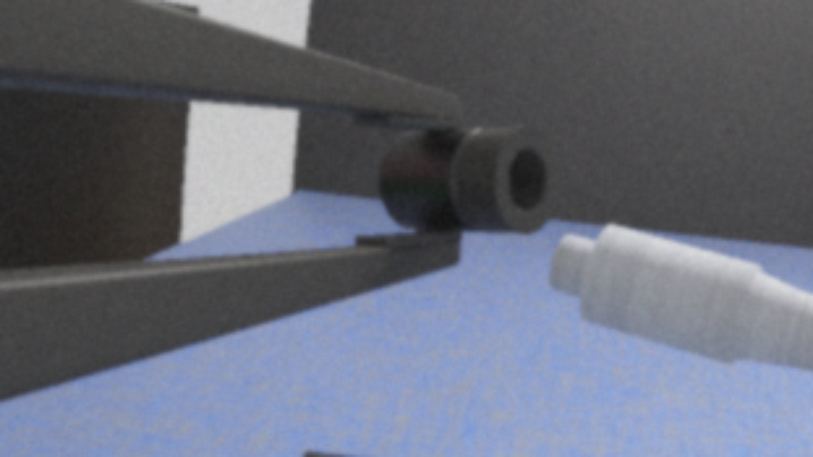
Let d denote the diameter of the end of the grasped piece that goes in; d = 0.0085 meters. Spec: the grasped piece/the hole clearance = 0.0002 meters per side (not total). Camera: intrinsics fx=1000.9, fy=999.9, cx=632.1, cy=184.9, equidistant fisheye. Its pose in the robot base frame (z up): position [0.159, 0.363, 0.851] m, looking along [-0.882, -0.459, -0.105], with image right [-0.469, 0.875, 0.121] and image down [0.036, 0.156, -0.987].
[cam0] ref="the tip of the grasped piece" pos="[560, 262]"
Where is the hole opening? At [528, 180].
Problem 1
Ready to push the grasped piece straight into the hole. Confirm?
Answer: No. Swing the grasped piece's tail end 13.6° toward the top of the picture and 14.9° toward the viewer, pivoting on its tip. Move the grasped piece 12 mm toward the top of the picture and 5 mm toward the viewer. Then push it straight in.
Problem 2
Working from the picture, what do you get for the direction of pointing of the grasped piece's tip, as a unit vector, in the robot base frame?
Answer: [0.19, -0.98, 0.10]
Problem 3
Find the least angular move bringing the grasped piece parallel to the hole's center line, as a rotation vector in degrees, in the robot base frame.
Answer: [15, 1, -13]
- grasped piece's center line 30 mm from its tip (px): [755, 318]
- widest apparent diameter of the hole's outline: 61 px
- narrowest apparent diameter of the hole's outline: 36 px
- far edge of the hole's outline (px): [546, 182]
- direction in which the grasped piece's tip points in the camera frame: [-0.93, -0.25, 0.27]
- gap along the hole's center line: 3 mm
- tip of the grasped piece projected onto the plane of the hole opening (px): [546, 261]
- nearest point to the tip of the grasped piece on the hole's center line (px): [542, 180]
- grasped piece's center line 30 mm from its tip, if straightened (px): [747, 270]
